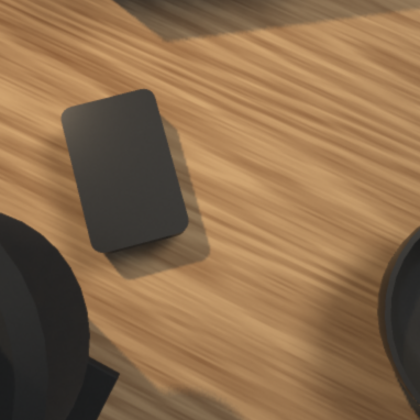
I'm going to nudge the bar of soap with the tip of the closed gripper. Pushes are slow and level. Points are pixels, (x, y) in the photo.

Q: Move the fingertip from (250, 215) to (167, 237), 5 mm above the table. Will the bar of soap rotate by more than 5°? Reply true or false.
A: true

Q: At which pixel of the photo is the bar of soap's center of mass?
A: (125, 173)

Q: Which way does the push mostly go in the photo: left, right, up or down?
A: left
